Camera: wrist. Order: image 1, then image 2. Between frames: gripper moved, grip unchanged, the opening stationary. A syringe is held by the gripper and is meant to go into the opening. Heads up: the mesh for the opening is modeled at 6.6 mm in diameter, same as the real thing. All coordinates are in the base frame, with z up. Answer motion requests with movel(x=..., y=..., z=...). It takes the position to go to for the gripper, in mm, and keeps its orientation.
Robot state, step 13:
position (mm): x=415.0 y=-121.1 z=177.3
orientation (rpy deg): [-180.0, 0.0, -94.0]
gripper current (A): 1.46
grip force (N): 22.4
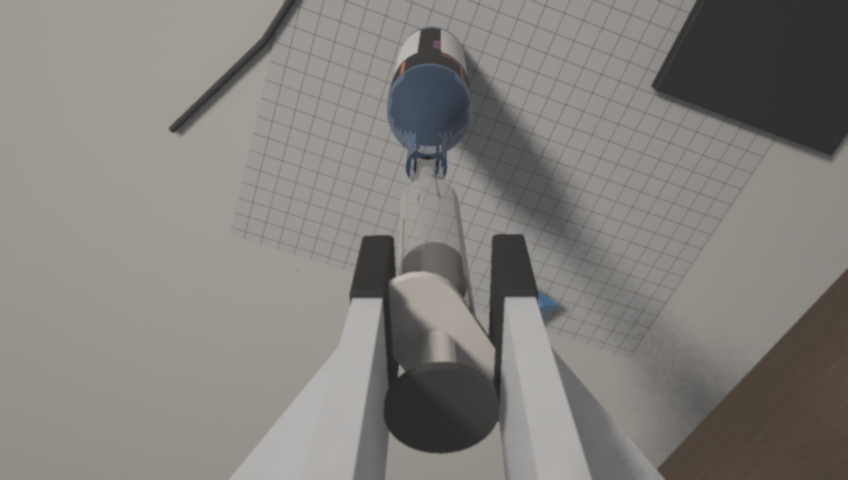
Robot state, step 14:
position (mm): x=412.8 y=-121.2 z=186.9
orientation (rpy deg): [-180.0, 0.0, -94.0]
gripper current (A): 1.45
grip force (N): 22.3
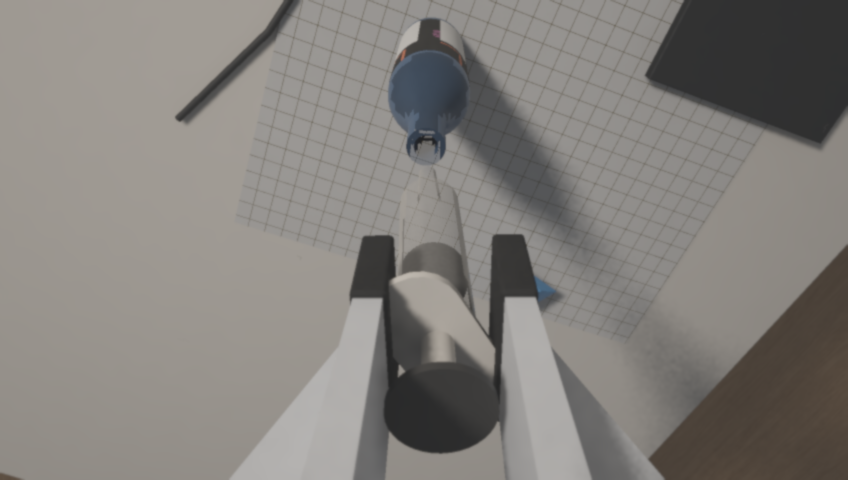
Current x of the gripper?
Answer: 412.8

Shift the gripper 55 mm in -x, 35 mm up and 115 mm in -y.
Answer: movel(x=357.8, y=-236.2, z=221.9)

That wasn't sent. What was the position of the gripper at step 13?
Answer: x=415.0 y=-121.1 z=177.3

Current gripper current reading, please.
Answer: 1.45 A
